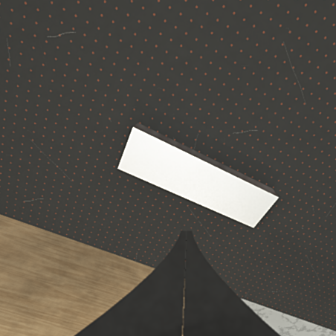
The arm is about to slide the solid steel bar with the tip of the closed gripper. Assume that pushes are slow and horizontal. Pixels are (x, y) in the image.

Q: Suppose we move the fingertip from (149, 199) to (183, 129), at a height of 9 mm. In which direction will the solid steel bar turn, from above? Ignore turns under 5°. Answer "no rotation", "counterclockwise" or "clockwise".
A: clockwise
